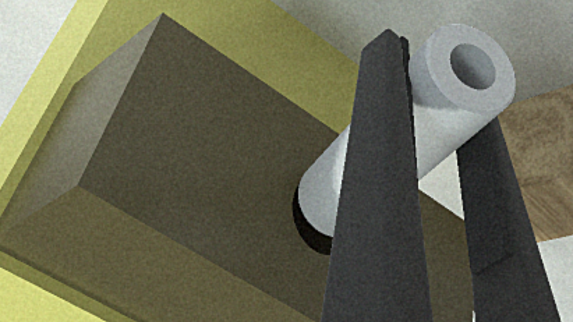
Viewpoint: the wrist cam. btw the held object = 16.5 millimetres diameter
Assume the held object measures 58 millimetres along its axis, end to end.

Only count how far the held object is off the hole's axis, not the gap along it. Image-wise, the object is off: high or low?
High

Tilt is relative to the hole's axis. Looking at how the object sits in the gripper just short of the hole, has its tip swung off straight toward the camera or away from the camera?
Its tip has swung 14° away from the camera.

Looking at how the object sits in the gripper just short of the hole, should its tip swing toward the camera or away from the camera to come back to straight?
Its tip should swing 14° toward the camera.

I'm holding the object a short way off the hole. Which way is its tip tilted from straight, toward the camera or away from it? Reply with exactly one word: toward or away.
away

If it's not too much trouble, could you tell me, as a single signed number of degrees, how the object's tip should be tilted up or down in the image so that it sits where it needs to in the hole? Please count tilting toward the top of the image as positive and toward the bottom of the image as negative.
+10°

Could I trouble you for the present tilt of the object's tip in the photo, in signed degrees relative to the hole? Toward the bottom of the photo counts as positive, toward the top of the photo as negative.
+10°

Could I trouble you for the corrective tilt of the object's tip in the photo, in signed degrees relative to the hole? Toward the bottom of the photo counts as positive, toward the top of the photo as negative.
-10°
